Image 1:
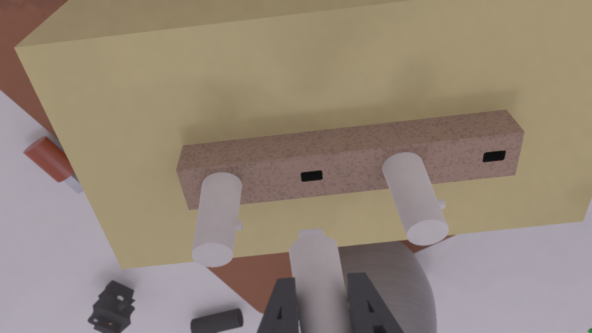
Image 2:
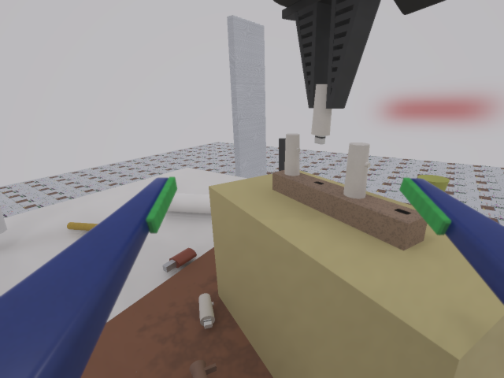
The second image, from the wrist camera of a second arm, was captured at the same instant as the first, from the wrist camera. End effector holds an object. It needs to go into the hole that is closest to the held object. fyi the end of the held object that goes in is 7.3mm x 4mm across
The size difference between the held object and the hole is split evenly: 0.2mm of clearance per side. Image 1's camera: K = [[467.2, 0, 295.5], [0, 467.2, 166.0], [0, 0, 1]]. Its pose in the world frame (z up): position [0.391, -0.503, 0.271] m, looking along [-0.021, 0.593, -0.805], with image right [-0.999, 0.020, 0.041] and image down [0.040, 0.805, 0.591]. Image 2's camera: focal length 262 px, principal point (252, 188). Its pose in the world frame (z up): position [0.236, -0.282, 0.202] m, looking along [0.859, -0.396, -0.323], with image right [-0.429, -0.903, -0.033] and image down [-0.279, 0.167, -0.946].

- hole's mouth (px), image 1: (311, 176)
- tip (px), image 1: (310, 233)
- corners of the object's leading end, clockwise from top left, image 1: (298, 230), (322, 227), (323, 237), (299, 239)
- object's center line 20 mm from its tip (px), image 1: (319, 286)
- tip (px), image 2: (319, 143)
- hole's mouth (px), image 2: (319, 182)
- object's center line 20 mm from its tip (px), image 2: (322, 114)
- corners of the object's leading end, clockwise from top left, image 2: (313, 142), (318, 142), (325, 144), (320, 144)
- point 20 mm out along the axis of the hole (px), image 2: (320, 156)
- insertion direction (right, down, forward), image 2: [0.03, 0.95, 0.32]
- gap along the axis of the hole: 28.7 mm
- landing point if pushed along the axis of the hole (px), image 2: (317, 182)
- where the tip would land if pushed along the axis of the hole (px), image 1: (305, 175)
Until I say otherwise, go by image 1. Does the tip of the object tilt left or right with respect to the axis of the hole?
left
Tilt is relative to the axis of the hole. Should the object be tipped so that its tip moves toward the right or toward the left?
Its tip should move toward the right.
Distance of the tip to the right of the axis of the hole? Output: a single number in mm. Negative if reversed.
-2.2
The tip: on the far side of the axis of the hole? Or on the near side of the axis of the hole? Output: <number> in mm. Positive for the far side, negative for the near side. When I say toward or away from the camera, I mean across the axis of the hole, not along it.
-0.7
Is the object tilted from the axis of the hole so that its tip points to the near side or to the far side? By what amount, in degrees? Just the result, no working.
0.3° to the far side
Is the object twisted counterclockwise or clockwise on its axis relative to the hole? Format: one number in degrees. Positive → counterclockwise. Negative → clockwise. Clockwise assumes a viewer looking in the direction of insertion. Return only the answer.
-2.4
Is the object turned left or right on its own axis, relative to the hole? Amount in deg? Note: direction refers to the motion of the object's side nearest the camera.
2.4° right
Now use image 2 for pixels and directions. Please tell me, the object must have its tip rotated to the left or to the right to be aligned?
To the right.
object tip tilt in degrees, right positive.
-2.1
